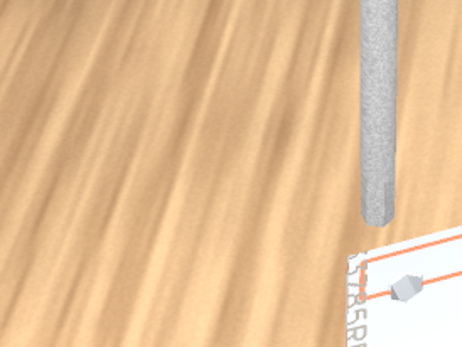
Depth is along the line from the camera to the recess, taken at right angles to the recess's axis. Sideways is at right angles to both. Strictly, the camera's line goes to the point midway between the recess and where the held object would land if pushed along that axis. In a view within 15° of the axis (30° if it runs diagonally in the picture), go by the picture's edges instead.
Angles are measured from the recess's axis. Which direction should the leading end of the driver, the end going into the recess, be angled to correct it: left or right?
right

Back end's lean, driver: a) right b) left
a

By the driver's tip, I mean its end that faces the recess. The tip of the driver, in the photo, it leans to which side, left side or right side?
left

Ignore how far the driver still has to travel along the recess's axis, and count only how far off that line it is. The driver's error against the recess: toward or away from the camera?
Away

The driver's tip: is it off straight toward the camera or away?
Away, by 9°.

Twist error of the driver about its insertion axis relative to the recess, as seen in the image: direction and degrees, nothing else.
counterclockwise 21°

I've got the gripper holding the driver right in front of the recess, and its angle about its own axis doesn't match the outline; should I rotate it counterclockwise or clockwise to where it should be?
Rotate it 21° clockwise.

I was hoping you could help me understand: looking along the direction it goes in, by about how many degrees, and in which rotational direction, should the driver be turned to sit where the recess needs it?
21° clockwise
